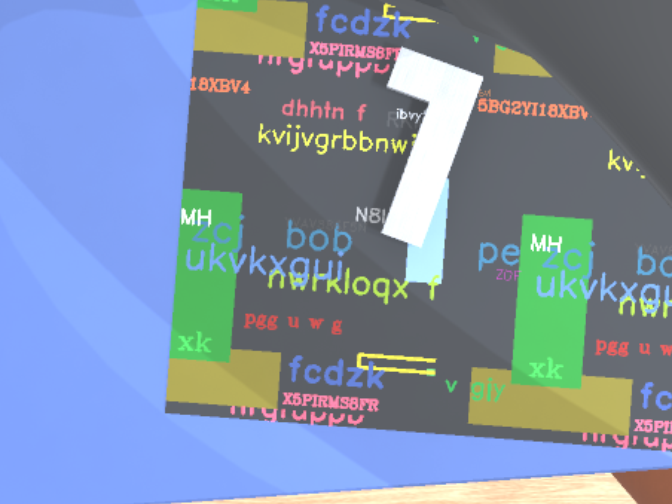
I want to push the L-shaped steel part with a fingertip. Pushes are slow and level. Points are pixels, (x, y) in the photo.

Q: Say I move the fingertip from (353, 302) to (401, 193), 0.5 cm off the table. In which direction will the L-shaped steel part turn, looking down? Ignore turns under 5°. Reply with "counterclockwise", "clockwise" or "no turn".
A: no turn
